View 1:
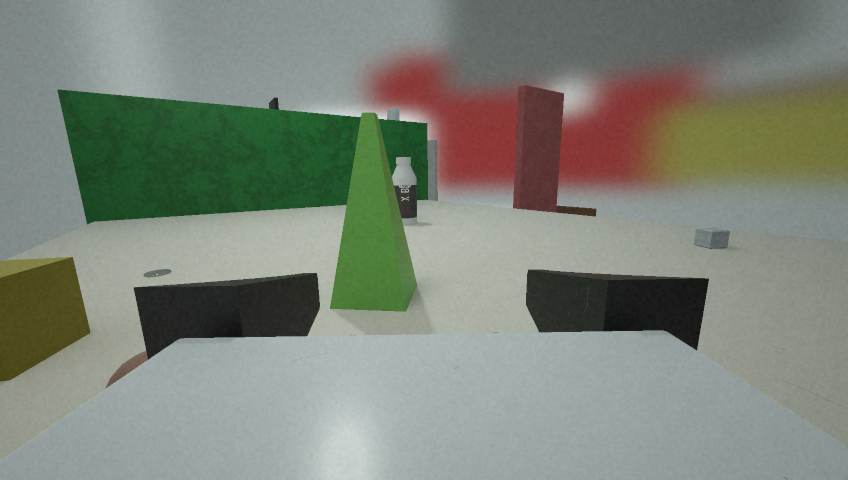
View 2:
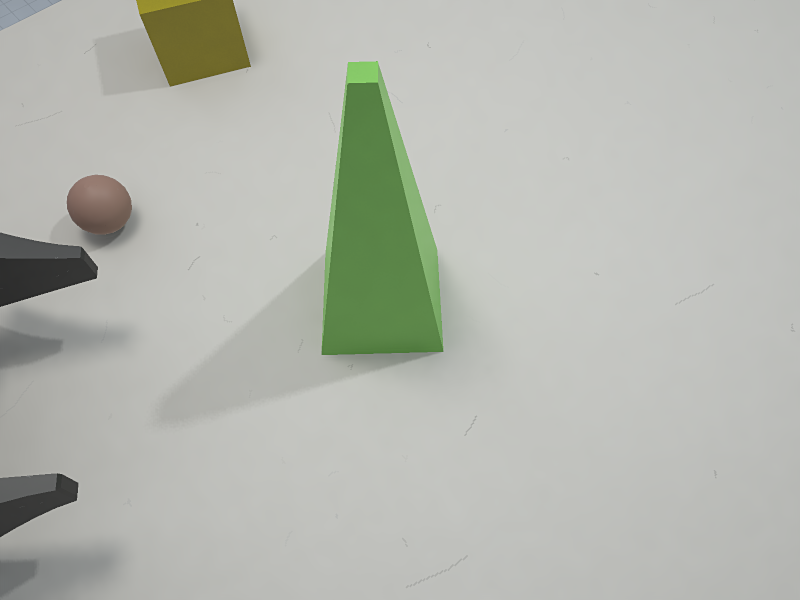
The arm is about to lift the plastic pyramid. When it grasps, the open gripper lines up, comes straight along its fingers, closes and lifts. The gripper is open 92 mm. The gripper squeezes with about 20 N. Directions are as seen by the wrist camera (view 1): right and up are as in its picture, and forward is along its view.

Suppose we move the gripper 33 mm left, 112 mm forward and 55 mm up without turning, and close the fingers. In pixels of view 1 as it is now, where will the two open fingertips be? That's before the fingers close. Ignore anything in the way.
(322, 198) and (439, 196)

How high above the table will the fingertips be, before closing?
83 mm

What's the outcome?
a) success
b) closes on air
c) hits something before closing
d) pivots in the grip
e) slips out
a
